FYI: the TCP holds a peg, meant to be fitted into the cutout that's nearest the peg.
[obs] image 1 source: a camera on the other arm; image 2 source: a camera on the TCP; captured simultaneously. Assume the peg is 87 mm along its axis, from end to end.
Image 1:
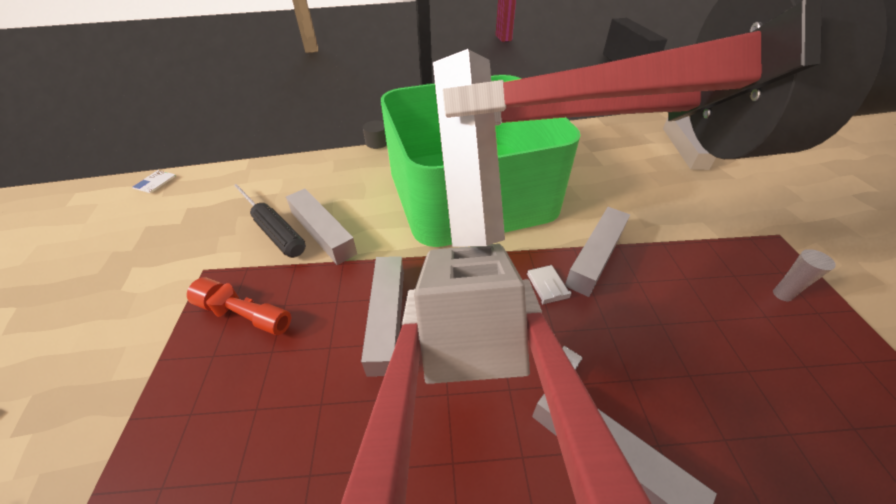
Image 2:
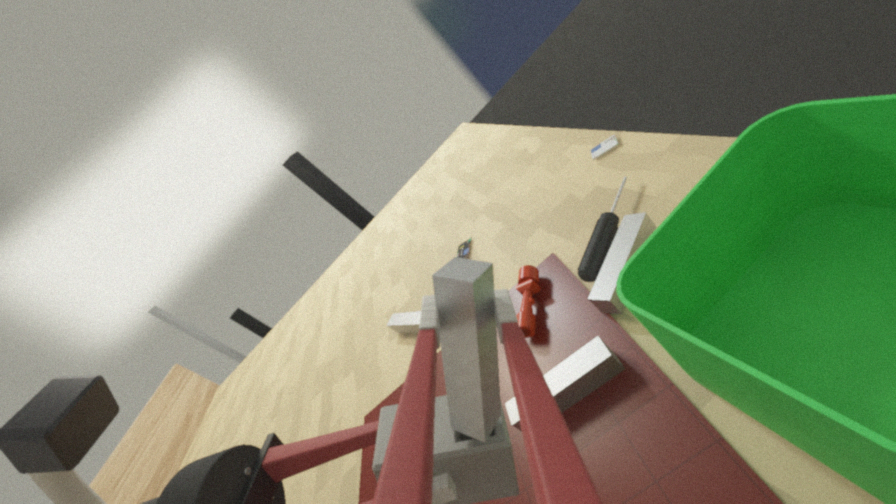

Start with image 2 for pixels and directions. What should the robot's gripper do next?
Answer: Swing the peg's back end 5 degrees to the left, pivoting on its leading end. Turn it 34 degrees anticlockwise, as seen from its back end. Shift the peg 1.6 mm to the left and 3.6 mm away from the viewer. Then slide it straight in.
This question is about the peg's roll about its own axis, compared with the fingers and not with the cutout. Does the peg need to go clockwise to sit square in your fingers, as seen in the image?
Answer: No
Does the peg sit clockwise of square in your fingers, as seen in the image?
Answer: Yes
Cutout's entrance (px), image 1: (473, 252)
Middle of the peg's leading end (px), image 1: (479, 243)
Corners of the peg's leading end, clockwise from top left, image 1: (452, 246), (472, 241), (505, 240), (486, 245)
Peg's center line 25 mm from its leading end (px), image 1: (474, 193)
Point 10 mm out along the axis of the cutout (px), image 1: (471, 232)
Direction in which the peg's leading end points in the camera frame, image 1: [0.10, 0.99, 0.13]
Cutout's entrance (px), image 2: (473, 421)
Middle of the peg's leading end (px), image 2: (476, 421)
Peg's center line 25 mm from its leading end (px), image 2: (473, 383)
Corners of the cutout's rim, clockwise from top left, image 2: (453, 410), (488, 404), (494, 434), (456, 441)
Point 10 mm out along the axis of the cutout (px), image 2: (470, 407)
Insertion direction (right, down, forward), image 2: [0.19, 0.90, 0.39]
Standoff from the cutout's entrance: 3.9 mm
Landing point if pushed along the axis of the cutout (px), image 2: (477, 426)
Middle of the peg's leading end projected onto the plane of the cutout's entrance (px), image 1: (479, 250)
